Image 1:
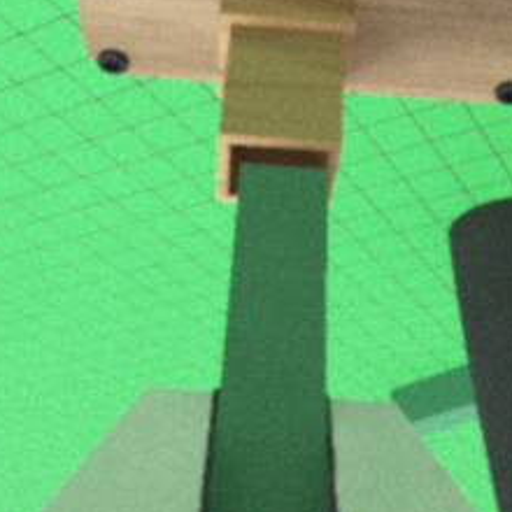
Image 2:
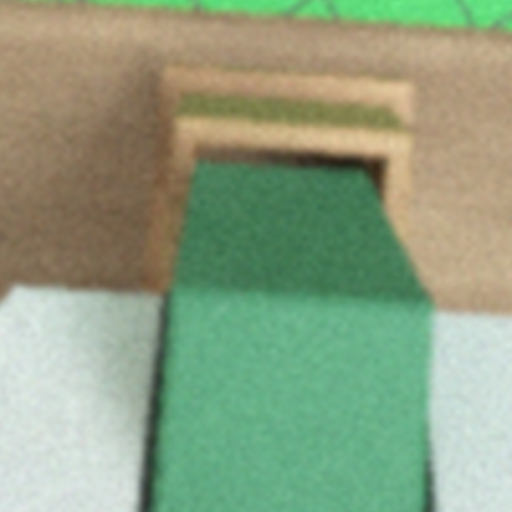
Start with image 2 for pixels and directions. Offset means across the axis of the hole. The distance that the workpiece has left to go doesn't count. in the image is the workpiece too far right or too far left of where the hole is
too far left
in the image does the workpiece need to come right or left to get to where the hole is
right
